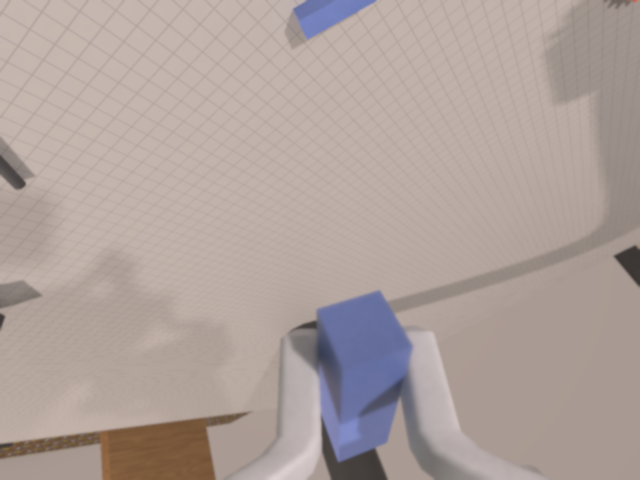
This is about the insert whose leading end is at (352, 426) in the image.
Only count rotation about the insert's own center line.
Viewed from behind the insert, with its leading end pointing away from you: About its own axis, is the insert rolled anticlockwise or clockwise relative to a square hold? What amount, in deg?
18° anticlockwise
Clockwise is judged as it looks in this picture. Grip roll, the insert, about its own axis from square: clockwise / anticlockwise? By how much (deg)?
18° anticlockwise
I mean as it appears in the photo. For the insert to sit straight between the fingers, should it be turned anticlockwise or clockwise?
clockwise
